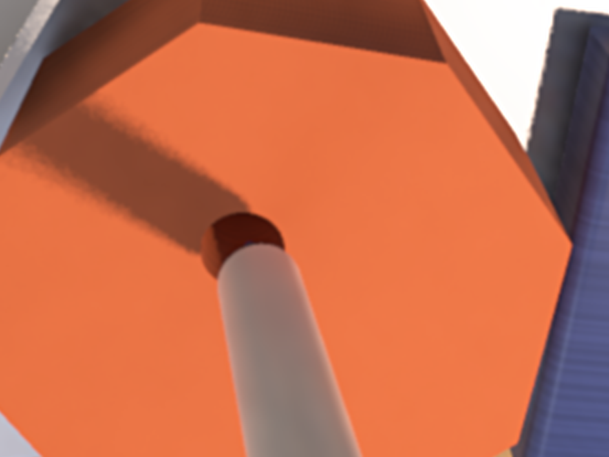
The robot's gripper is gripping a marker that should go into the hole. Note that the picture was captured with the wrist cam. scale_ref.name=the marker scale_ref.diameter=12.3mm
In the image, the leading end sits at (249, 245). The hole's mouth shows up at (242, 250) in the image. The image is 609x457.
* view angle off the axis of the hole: 28°
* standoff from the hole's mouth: 0.2 mm
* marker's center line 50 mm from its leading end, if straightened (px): (246, 438)
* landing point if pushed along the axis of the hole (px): (249, 245)
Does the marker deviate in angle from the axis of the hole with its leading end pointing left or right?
left
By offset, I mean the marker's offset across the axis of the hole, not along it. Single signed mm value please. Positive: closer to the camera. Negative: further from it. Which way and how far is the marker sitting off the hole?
0.9
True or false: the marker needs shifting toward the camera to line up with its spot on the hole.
False
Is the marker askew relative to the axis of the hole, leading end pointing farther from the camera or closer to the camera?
farther
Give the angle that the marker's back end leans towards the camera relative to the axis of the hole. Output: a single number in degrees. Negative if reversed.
6
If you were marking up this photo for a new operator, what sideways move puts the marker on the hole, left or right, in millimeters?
Left, 1.1 mm
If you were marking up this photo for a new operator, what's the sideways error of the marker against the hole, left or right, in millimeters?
Right, 1.1 mm
